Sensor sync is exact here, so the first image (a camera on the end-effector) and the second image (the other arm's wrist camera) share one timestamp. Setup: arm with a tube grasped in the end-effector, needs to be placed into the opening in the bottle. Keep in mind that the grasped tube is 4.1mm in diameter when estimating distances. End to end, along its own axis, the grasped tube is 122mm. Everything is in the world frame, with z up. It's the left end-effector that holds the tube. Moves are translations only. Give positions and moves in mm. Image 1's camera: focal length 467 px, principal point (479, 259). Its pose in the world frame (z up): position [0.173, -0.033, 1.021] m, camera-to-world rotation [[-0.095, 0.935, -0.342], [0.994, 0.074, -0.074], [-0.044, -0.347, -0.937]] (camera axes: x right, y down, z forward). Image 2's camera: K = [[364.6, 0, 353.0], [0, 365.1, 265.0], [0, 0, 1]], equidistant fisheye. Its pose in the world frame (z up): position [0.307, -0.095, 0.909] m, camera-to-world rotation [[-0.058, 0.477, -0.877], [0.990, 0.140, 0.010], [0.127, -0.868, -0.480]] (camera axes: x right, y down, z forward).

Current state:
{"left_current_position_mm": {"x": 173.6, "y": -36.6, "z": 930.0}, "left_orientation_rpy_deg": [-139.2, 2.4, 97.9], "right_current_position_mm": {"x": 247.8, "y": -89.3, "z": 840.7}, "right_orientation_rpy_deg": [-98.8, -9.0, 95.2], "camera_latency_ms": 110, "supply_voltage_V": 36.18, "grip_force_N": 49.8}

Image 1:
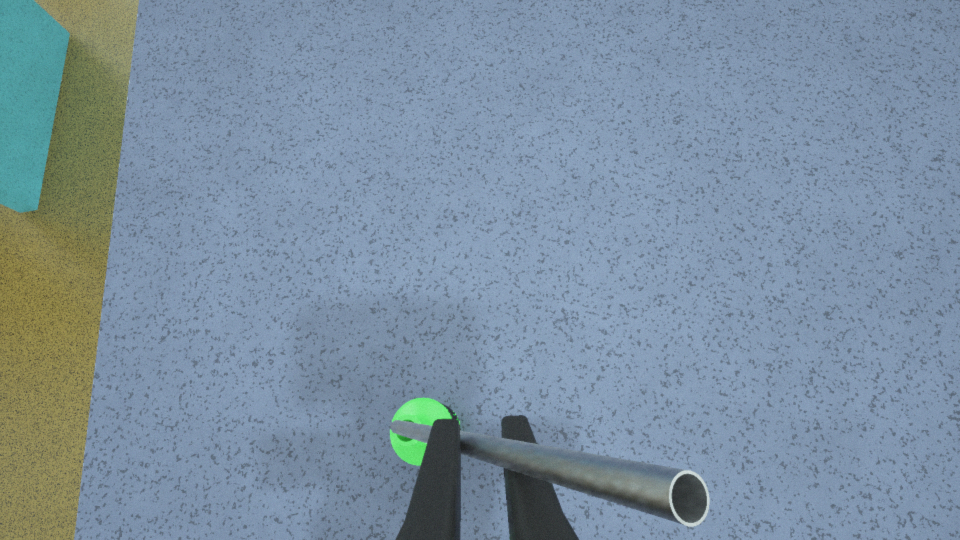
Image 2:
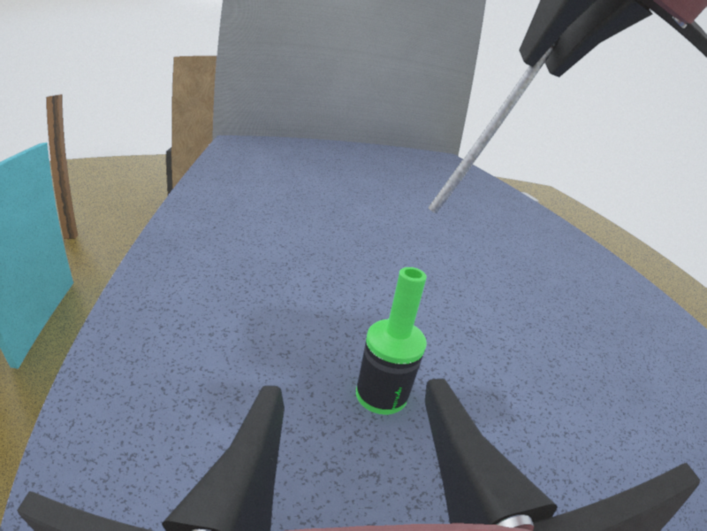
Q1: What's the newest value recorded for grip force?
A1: 49.8 N
